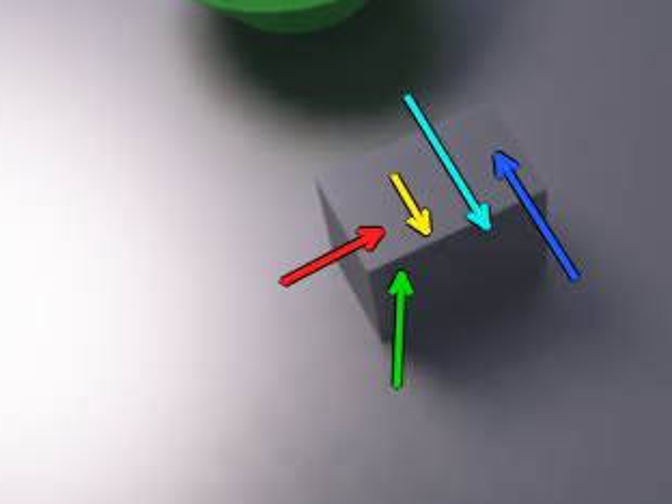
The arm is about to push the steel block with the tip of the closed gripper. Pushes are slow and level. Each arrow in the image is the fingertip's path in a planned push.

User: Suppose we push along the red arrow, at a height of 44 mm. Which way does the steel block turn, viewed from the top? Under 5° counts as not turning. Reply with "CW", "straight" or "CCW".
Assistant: straight

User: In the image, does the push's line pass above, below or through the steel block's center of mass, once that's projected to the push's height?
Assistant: Through it

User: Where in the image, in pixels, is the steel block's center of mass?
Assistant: [435, 223]
